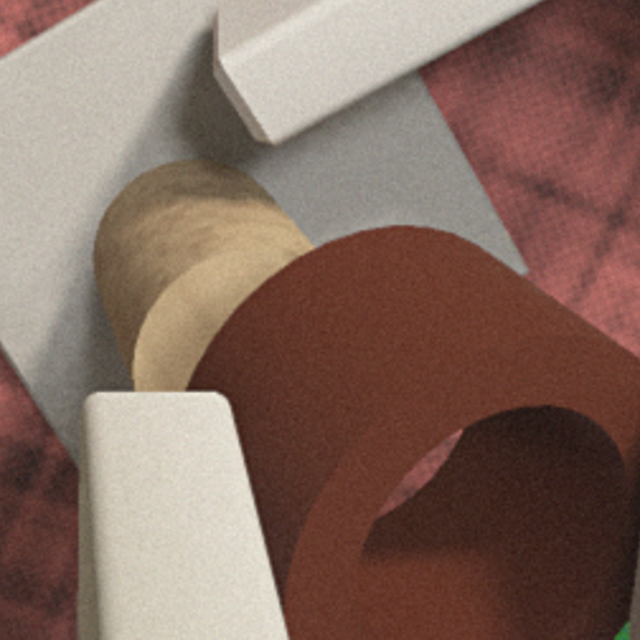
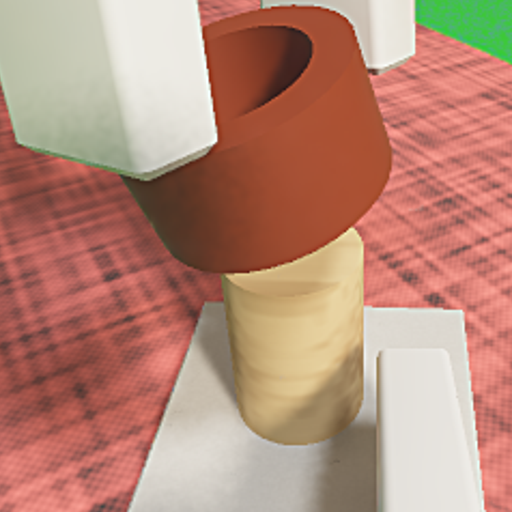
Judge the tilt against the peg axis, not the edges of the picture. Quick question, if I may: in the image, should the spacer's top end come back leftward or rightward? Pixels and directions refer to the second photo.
It should come back 17° rightward.
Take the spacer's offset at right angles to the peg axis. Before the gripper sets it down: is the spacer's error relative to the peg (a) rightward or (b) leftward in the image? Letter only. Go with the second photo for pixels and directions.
b
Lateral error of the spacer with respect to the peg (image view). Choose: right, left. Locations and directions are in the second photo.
Left
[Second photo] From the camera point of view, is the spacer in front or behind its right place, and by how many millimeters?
In front, 5.7 mm
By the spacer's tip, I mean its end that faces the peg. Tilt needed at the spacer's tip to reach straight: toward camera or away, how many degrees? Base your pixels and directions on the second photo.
Toward, 6°
